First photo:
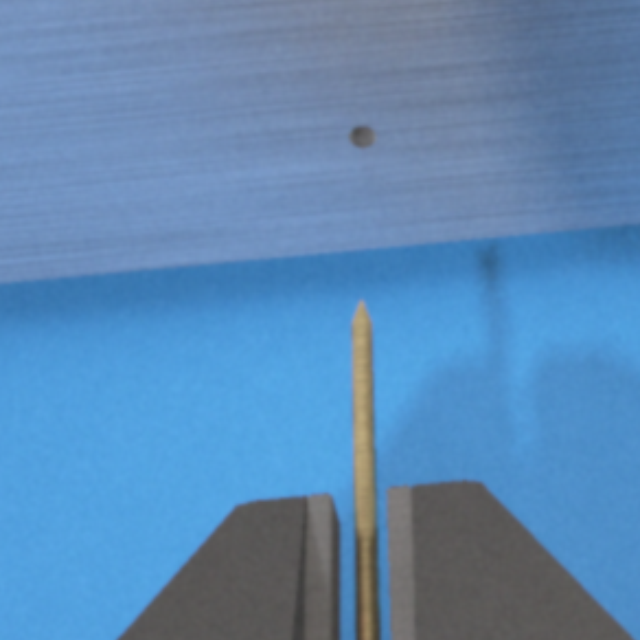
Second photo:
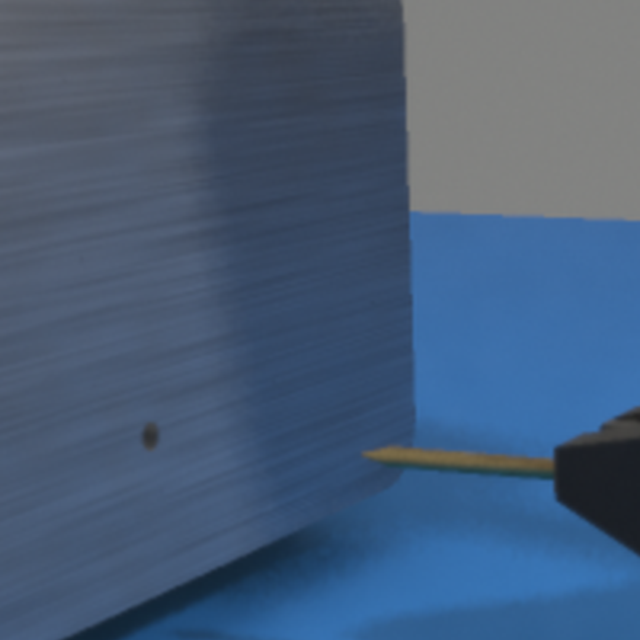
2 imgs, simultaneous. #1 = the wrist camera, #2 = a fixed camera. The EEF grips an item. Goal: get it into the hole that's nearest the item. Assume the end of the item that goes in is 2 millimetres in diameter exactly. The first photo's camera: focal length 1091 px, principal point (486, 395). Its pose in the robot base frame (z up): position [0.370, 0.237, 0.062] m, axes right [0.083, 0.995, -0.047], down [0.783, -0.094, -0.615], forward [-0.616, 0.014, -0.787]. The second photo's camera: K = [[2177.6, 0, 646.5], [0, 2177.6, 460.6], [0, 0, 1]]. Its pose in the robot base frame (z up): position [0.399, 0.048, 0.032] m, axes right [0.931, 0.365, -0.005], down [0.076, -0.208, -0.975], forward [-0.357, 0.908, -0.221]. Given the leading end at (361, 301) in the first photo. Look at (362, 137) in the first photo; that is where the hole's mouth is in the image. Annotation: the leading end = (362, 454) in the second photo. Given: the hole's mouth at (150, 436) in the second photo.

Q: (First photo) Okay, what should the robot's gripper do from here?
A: It's lined up and straight, so slide it straight in.
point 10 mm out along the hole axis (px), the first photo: (363, 200)
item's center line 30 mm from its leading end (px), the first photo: (367, 586)
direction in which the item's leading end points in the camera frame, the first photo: [-0.09, -0.78, 0.62]
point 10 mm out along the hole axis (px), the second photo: (237, 443)
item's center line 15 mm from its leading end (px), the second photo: (504, 465)
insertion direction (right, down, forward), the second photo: [-0.93, -0.08, 0.36]
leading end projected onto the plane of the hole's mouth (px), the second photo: (148, 436)
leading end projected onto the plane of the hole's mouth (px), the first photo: (358, 136)
